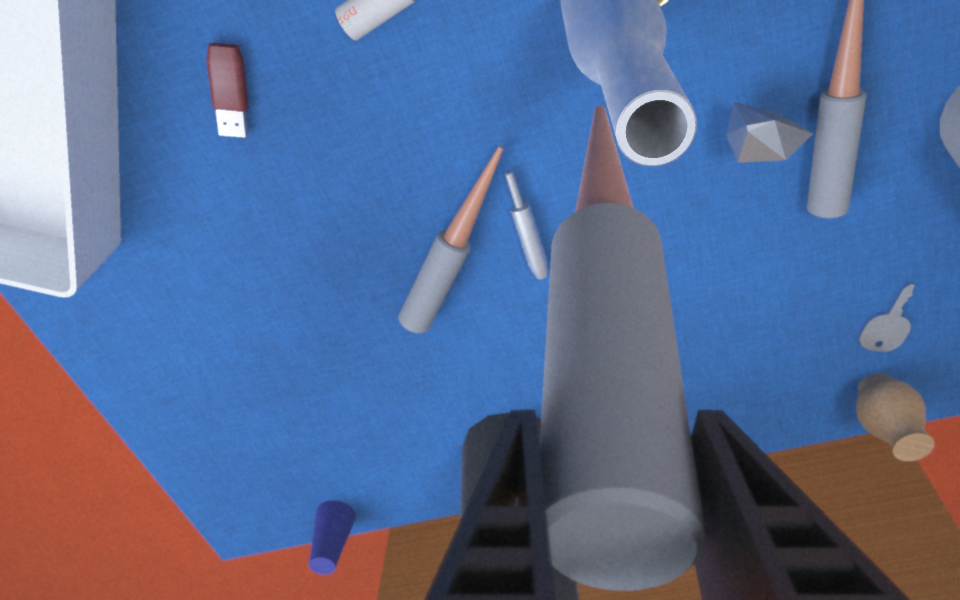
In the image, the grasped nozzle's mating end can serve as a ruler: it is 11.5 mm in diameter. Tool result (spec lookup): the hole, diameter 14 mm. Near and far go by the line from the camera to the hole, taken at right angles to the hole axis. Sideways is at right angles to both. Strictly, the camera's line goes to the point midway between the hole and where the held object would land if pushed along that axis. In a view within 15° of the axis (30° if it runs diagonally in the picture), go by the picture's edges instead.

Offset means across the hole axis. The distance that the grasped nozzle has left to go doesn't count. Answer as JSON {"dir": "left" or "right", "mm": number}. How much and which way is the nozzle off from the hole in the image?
{"dir": "left", "mm": 10.0}
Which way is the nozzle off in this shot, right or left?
It's off to the left.
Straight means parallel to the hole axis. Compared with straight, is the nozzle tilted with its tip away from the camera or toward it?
It's tilted with its tip toward the camera.
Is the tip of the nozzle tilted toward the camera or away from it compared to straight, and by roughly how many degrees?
Toward the camera, 3.0°
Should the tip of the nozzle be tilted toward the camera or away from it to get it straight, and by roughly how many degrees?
Away from the camera, 3.0°
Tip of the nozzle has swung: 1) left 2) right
2
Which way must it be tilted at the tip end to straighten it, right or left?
left
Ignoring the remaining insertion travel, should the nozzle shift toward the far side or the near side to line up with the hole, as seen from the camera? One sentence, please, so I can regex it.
It should shift toward the far side.
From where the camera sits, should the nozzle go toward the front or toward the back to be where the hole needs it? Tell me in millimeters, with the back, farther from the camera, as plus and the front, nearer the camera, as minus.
+13.7 mm
